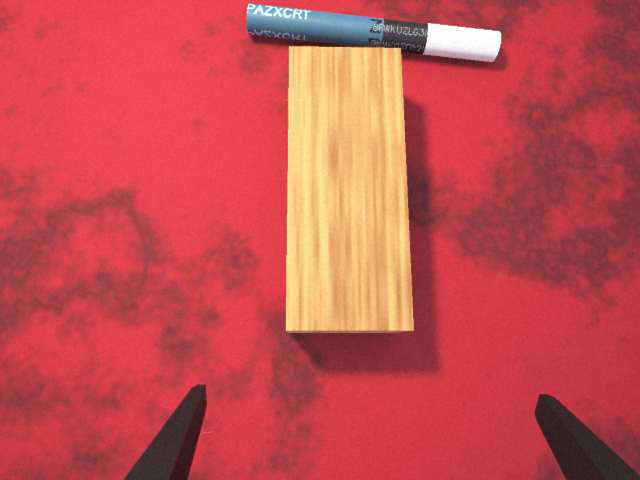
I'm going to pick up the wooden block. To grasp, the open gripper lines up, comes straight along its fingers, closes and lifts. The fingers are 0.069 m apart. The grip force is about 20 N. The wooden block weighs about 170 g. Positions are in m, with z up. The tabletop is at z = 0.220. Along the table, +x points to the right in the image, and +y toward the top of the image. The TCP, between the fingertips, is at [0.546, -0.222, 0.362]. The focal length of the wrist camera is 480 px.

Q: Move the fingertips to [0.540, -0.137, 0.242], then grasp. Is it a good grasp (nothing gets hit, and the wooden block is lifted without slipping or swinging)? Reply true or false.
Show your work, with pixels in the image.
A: Open fingertips: [253, 189] and [394, 195]
Their height above the table: 0.022 m
Way in: a finger hits the wooden block at [400, 213].
Answer: false

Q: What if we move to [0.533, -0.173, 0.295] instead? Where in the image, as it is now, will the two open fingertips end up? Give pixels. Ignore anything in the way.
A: [214, 237] and [403, 243]

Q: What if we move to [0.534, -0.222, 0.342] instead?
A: [173, 387] and [452, 395]
